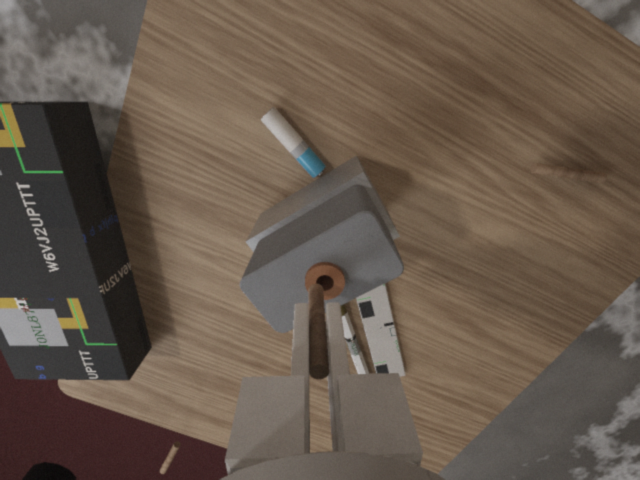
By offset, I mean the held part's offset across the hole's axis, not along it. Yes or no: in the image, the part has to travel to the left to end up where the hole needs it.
No
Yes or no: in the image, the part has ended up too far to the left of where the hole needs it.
Yes
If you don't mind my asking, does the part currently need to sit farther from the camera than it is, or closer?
closer
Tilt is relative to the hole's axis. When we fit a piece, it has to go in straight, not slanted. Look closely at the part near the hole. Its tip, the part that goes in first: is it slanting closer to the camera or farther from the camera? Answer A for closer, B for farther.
A
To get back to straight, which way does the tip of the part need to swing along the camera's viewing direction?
Away from the camera
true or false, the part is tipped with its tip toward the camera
true
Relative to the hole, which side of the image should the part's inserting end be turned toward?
Right
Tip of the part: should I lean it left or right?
Right.
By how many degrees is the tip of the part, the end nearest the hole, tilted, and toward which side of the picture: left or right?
3.3° to the left
